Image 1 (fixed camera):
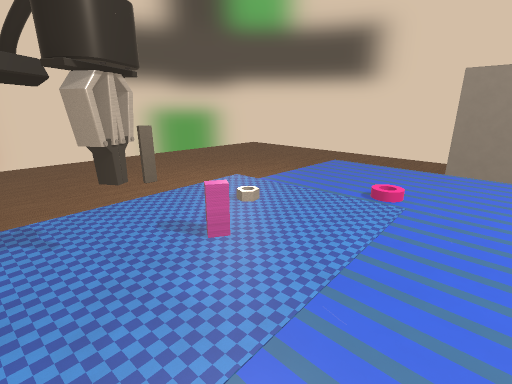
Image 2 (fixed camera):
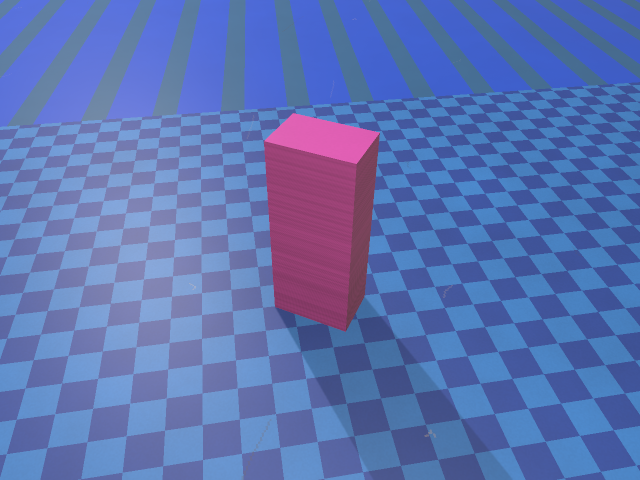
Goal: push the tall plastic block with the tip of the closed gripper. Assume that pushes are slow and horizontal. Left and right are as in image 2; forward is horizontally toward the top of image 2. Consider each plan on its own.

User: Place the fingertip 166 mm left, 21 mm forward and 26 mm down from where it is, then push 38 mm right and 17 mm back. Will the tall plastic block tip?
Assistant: Yes

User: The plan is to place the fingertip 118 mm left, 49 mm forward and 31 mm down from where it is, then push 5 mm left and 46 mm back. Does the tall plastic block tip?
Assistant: Yes

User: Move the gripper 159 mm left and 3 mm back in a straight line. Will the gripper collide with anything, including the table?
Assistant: No
